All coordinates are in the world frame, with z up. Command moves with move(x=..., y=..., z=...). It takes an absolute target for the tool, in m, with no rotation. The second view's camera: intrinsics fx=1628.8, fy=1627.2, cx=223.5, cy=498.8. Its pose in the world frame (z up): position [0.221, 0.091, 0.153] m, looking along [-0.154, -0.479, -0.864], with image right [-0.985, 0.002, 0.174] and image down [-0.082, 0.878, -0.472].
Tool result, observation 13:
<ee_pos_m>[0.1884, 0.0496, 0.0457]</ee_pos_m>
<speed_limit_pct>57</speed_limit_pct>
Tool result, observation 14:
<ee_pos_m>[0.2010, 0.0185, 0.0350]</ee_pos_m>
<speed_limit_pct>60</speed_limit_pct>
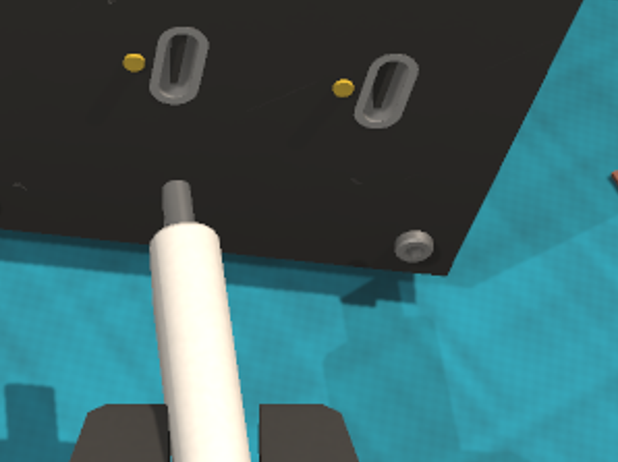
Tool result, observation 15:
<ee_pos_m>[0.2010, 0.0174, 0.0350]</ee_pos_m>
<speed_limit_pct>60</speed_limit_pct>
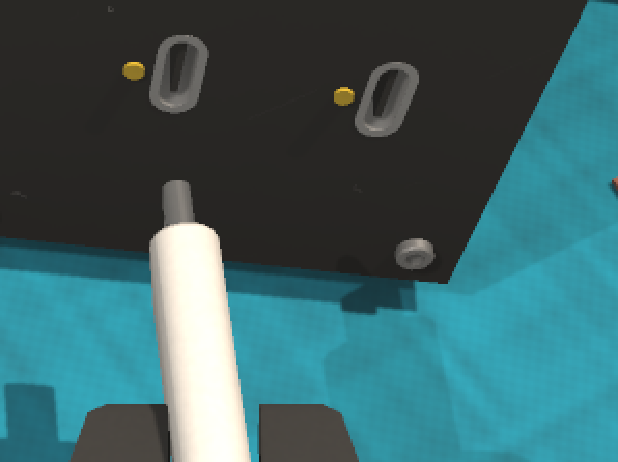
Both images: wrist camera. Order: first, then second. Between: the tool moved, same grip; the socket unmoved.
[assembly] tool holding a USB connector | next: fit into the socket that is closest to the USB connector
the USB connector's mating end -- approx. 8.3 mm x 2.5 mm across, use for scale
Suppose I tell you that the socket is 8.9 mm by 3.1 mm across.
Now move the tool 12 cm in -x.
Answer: move(x=0.0810, y=0.0174, z=0.0350)
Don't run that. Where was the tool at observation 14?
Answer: [0.2010, 0.0185, 0.0350]
